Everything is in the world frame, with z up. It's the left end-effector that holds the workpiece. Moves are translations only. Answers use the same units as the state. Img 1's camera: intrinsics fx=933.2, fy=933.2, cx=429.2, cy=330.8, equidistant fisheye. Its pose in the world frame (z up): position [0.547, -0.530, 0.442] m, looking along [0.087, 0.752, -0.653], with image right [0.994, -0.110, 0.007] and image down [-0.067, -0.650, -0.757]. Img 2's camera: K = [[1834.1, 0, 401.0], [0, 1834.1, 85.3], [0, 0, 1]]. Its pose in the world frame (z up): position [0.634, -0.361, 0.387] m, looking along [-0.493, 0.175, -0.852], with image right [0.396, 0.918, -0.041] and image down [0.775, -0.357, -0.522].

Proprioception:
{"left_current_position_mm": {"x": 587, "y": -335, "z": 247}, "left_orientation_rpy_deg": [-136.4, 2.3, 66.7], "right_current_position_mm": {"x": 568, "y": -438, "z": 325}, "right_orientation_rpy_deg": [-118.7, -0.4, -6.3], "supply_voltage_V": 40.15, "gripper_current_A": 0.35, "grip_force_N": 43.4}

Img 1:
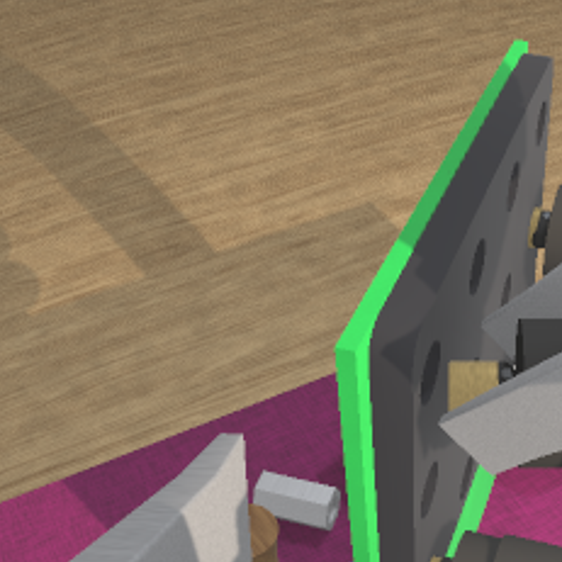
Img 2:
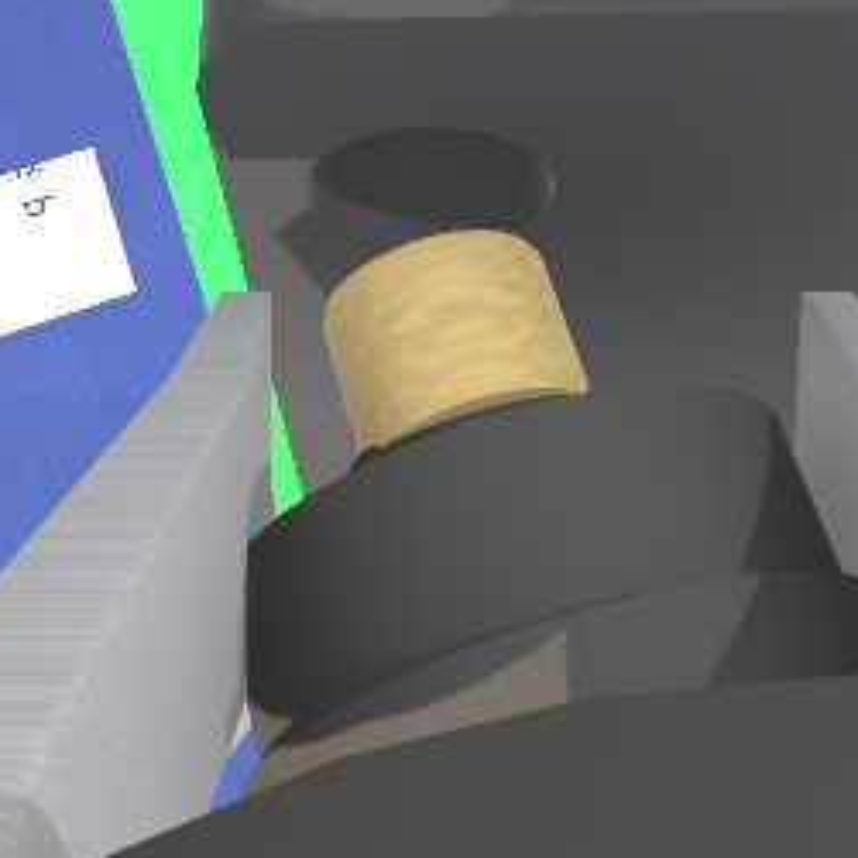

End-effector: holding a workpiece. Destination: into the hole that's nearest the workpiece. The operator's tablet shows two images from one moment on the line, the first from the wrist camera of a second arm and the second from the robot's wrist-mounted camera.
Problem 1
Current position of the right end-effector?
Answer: {"x": 568, "y": -438, "z": 325}
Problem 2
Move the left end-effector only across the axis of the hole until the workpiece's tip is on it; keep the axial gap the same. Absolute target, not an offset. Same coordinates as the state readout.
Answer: {"x": 587, "y": -335, "z": 253}
